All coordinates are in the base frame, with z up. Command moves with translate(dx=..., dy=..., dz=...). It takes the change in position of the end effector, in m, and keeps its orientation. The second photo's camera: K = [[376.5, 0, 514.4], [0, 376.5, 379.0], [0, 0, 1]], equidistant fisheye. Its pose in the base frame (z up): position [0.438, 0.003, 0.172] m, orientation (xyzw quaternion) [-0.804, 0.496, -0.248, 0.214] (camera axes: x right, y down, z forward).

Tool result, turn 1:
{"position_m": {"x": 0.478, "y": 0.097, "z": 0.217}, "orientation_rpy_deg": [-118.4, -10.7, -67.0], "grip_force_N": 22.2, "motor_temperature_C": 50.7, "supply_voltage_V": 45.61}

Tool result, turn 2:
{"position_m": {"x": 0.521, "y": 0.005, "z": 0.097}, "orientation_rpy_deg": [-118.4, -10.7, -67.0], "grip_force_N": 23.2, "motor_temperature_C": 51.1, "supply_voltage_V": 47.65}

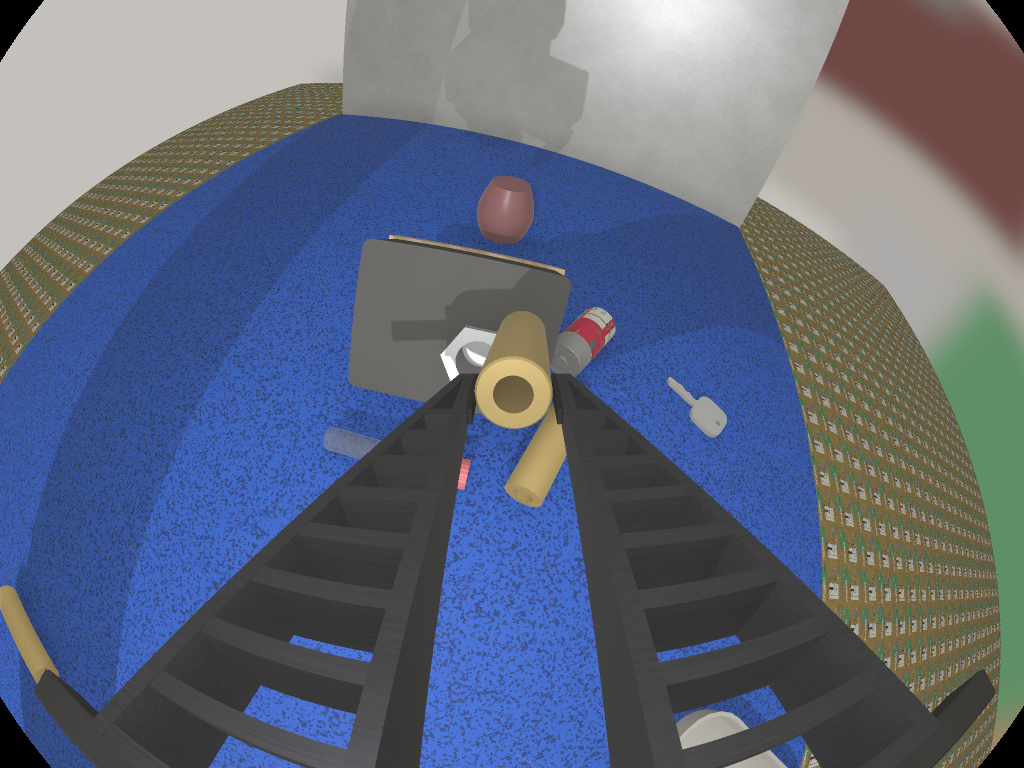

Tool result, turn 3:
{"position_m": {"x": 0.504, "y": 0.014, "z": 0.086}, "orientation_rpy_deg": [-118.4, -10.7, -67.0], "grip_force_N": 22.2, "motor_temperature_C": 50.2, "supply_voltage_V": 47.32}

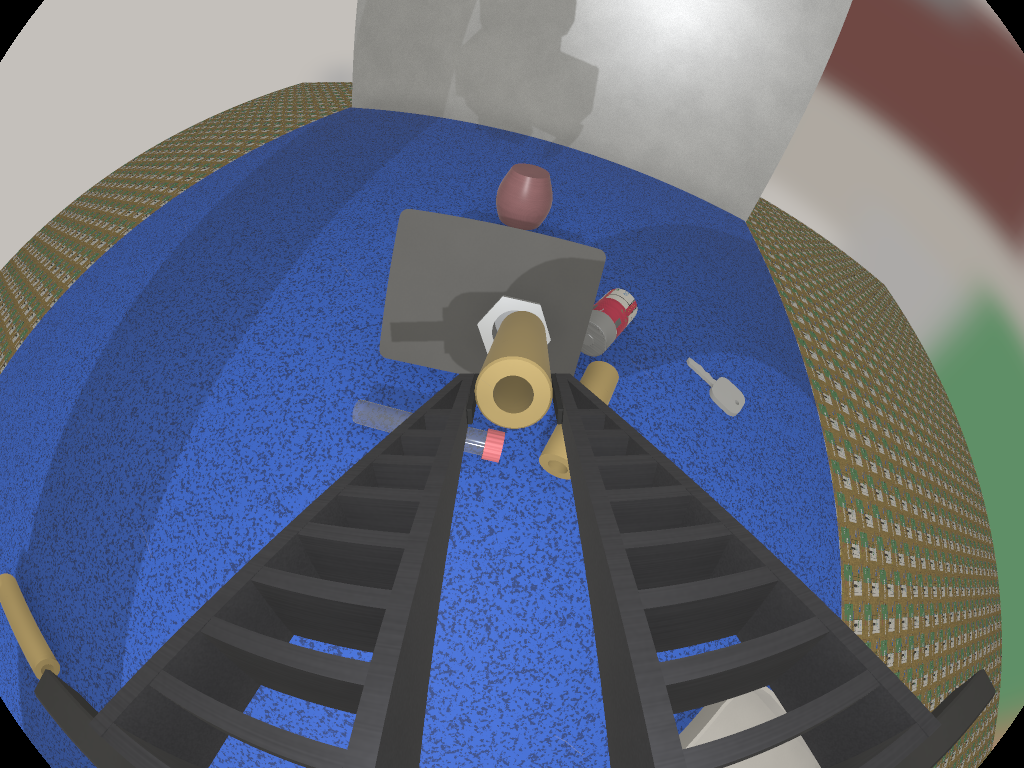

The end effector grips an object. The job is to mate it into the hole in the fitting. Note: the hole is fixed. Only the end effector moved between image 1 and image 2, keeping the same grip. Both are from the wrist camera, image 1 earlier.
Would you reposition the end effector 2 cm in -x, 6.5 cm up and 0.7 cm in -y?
translate(dx=-0.020, dy=-0.007, dz=0.065)
